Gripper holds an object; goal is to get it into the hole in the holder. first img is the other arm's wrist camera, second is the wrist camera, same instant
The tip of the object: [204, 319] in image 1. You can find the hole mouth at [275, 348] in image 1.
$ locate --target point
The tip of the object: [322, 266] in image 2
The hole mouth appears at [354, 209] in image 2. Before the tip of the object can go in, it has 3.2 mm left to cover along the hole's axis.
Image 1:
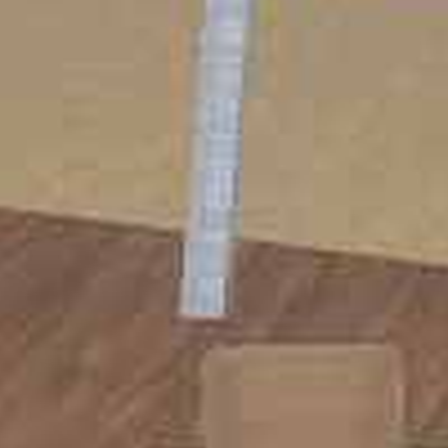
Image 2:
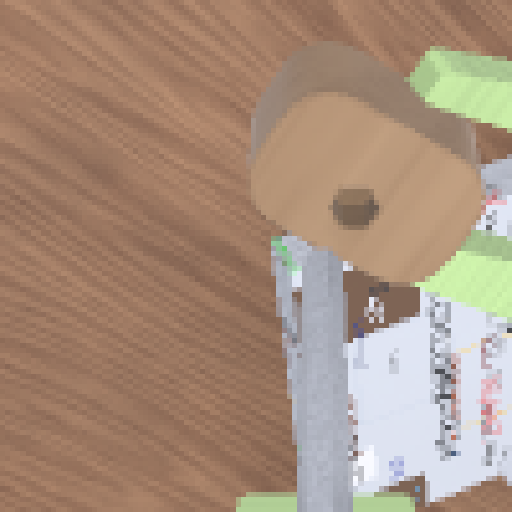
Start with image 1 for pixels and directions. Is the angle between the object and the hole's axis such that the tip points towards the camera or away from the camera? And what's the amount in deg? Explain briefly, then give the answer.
If it were straight, the object would be seen about 90° from end-on
It's seen about 92° from end-on
Its rear end leans 92 - 90 = 2° away from the camera, so its tip points towards the camera
=> towards, 2°
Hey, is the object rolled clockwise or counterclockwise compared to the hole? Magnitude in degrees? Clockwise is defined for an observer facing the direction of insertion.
Unclear from this view: somewhere between 7° counterclockwise and 36° counterclockwise. I'd look again from closer, or from another side.
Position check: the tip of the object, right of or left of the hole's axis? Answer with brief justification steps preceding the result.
Tip at [204, 319], hole at [275, 348]
Gap along the axis ≈ 3.2 mm
Pushed straight in, it lands at [204, 349]
Its miss has a component of 70.9 px left
Scale that way ≈ 9.55 px/mm
Offset = 70.9 / 9.55 = 7.4 mm
=> left
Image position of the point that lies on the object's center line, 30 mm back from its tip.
[226, 36]
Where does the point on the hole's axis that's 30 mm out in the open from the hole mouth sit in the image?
[270, 62]
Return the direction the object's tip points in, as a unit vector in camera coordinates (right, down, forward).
[-0.08, 1.00, -0.05]
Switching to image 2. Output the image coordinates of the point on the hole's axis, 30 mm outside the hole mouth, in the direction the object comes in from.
[359, 340]
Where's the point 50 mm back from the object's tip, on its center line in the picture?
[324, 476]
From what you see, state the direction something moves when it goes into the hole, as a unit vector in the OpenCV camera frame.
[-0.02, -0.52, 0.85]
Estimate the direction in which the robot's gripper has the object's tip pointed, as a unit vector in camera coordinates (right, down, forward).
[-0.02, -0.43, 0.90]
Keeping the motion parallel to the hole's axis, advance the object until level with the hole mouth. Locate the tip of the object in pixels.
[322, 253]
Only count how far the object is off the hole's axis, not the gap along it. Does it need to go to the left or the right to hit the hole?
right
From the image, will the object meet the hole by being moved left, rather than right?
No
